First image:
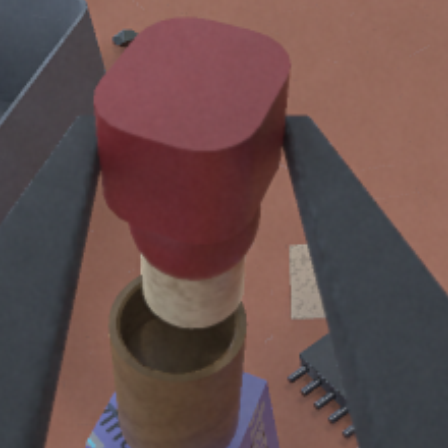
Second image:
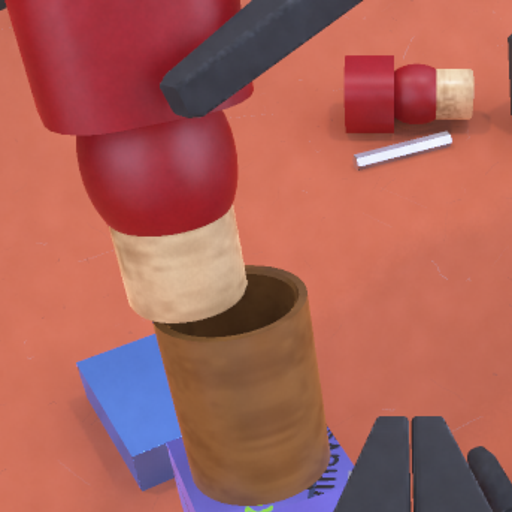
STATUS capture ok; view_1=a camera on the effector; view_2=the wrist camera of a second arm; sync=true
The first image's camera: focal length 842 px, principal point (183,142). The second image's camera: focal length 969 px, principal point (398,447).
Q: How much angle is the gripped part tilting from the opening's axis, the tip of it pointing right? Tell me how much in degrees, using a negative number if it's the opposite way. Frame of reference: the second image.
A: 0
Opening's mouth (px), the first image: (177,320)
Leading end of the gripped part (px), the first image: (193,288)
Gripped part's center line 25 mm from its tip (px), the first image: (193,220)
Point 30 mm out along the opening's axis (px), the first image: (176,240)
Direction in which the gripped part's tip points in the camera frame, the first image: [0.01, 0.73, 0.68]
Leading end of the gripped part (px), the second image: (189,294)
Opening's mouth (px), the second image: (229,301)
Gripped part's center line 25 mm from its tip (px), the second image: (163,181)
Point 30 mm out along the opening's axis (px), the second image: (202,165)
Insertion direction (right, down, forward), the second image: [0.07, 0.80, 0.60]
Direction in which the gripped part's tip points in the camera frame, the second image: [0.07, 0.80, 0.60]
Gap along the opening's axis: 3.5 mm
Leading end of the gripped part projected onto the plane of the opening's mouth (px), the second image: (192,309)
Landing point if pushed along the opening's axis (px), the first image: (193,296)
